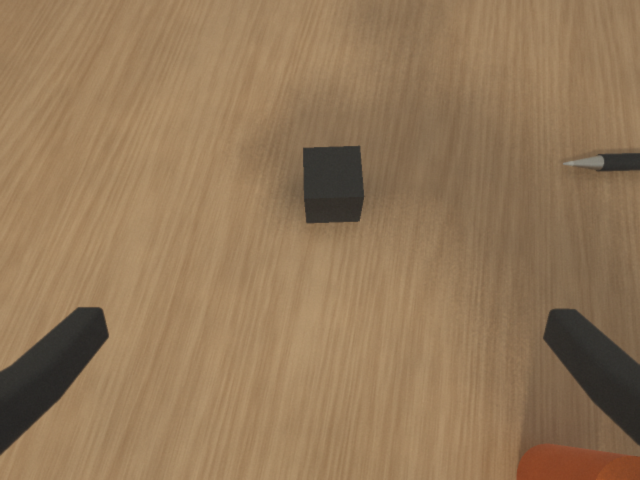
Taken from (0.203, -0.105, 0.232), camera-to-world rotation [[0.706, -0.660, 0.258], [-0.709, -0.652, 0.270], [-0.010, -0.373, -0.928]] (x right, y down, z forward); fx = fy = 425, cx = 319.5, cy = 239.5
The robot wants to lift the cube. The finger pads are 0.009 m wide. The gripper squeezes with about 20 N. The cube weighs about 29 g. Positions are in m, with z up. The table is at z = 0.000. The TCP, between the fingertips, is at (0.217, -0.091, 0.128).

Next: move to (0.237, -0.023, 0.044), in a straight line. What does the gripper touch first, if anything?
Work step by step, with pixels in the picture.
Path of the gripper's tip: (324, 324) to (252, 228)
Height above the table: 0.128 m to 0.044 m
Nothing is in the way.
Answer: Nothing

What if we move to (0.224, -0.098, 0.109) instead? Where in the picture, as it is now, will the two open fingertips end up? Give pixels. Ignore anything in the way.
(172, 335) and (549, 336)

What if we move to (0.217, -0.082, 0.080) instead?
(155, 329) and (456, 331)
